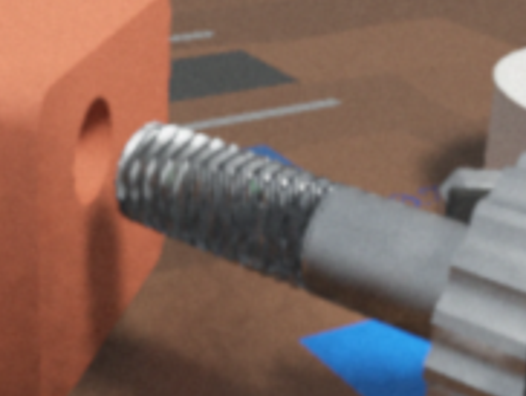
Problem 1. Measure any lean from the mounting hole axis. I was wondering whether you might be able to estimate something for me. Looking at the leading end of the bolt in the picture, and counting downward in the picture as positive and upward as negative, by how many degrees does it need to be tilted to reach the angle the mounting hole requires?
+9°
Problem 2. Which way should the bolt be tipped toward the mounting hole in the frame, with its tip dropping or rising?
dropping
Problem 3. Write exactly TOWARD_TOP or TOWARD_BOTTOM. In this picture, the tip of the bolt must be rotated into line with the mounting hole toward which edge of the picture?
TOWARD_BOTTOM
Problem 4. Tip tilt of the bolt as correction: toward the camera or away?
As correction, the tip should be tilted 19° toward the camera.
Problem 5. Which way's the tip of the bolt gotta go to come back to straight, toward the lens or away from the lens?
Toward
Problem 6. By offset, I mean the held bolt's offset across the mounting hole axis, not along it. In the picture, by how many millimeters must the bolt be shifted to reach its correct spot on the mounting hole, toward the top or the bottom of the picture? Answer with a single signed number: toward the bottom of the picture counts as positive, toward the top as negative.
-1.5 mm
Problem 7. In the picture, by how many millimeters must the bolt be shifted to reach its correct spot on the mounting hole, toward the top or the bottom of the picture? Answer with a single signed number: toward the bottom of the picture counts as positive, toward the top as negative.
-1.5 mm
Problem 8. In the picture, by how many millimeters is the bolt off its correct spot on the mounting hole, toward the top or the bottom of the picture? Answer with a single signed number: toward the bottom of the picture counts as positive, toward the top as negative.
+1.5 mm
